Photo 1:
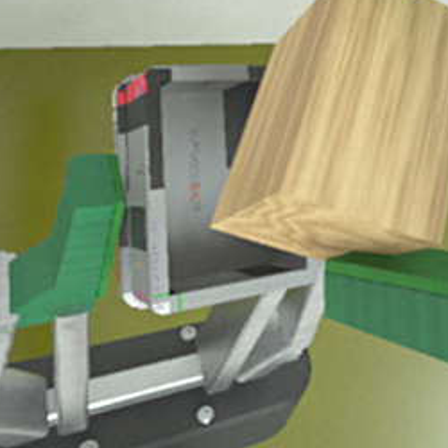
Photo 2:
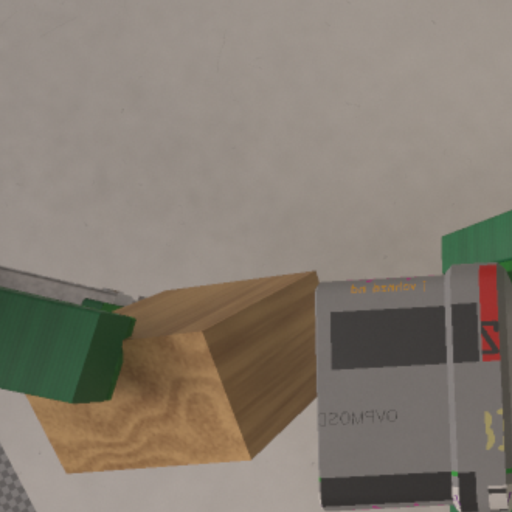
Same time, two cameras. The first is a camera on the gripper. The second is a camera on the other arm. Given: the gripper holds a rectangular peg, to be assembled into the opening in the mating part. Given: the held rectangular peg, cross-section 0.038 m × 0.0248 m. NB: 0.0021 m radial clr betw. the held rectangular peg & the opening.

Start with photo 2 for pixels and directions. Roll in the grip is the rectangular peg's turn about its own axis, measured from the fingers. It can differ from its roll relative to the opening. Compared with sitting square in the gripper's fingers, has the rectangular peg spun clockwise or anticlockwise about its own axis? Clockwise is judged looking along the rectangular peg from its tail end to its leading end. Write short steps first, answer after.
Across its leading end, its midline runs from (268, 296) to (305, 408)
Square in the fingers, that would run from (284, 293) to (291, 415)
So it's rolled about 24° clockwise
So: clockwise

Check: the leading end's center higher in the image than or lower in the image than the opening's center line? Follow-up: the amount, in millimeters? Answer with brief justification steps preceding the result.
Leading end at (287, 354), opening at (368, 390)
Gap along the axis ≈ 17.5 mm
Pushed straight in, it lands at (373, 349)
Its miss has a component of 40.7 px toward the top of the picture
Scale that way ≈ 5.08 px/mm
Offset = 40.7 / 5.08 = 8.0 mm
So: higher, 8.0 mm

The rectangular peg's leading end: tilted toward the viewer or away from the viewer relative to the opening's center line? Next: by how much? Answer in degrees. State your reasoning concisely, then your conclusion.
Leading end at (287, 354)
30 mm back along its center line: (158, 368)
If it were straight, that would be at (140, 362)
The difference has a component of 16.0 px away from the viewer
At about 3.44 px/mm, that's 16.0 / 3.44 = 4.7 mm
Its tail end leans asin(4.7 / 30) = 9° that way, so its leading end points toward the viewer
So: toward, 9°

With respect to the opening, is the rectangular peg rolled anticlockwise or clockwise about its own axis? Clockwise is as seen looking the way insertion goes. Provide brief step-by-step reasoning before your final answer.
Across its leading end, its midline runs from (268, 296) to (305, 408)
Matched to the opening, that would run from (284, 293) to (290, 415)
So it's rolled about 25° clockwise
So: clockwise

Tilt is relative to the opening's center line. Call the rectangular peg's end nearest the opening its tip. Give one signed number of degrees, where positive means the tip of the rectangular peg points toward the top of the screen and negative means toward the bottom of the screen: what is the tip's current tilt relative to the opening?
2

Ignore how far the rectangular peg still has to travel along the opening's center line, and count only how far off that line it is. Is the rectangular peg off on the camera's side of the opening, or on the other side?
the other side

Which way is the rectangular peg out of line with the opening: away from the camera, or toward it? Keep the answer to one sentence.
It is out of line away from the camera.
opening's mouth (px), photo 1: (236, 178)
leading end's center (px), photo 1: (304, 150)
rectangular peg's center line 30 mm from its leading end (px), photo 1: (369, 111)
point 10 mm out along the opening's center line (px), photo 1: (252, 177)
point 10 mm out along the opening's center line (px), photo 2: (316, 393)
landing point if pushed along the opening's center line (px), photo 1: (272, 155)
